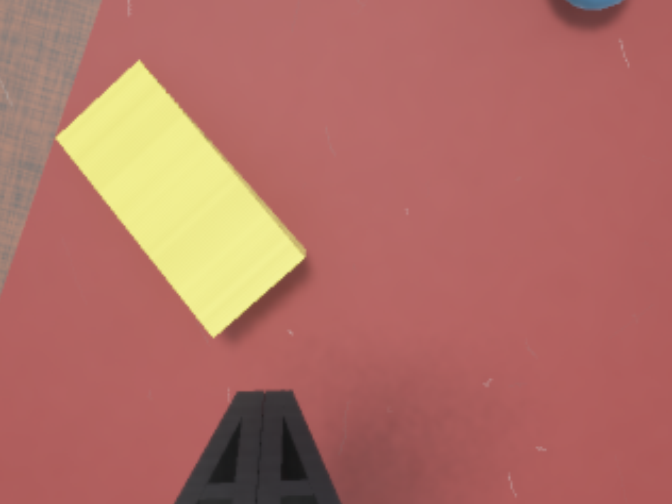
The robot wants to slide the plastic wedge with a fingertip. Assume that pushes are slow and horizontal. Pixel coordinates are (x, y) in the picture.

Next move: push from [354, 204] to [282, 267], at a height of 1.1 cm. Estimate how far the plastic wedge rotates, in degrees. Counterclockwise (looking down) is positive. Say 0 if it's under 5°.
-23
